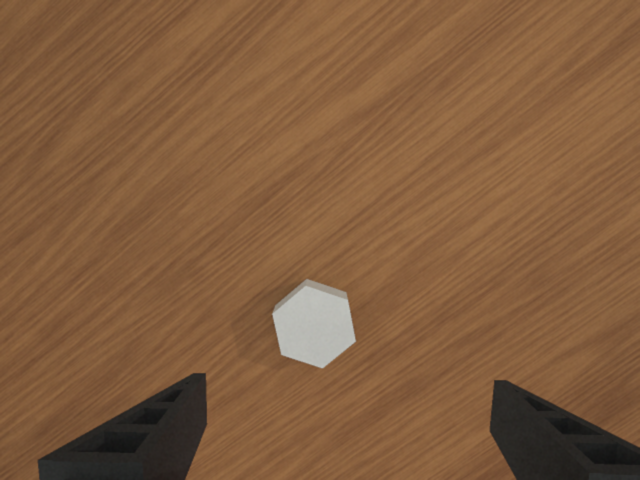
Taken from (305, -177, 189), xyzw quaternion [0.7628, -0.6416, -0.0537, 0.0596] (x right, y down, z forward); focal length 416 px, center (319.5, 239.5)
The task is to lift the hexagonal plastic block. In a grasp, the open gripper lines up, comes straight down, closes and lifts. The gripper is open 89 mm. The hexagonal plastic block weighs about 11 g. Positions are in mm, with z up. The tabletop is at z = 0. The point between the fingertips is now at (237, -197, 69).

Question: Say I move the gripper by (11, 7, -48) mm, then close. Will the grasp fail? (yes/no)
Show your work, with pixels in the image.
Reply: Open fingertips: (225, 311) and (436, 316)
Their height above the table: 22 mm
Way in: clear.
Between the pads: nothing. They close 10 mm short of it.
Answer: yes

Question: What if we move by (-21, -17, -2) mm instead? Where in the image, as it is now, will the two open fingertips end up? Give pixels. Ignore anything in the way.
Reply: (252, 462) and (525, 468)

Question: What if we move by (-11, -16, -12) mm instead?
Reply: (258, 416) and (515, 422)

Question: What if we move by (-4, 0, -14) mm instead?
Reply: (216, 388) and (472, 394)

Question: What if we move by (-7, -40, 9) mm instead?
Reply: (330, 458) and (632, 465)
